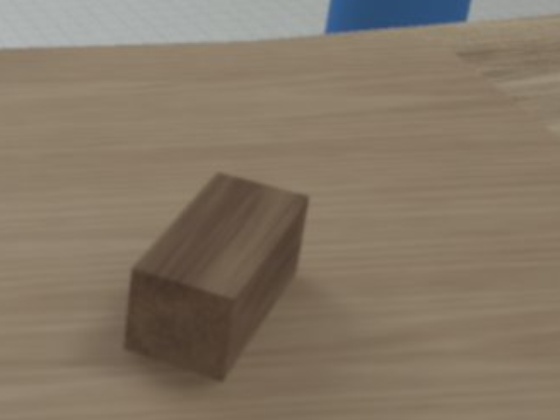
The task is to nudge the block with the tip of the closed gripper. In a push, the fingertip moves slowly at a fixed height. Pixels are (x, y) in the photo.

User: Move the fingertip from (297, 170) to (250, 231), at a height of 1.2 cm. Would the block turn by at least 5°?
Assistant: No.
